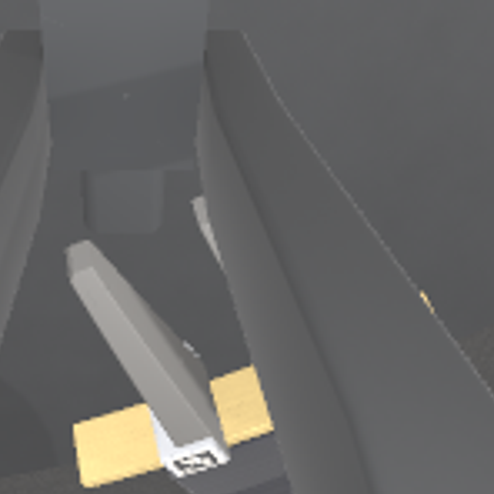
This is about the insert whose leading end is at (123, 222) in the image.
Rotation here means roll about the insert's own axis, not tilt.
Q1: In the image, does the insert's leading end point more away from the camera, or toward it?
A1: Away
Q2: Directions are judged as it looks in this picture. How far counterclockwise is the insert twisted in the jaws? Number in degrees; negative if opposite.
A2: 0
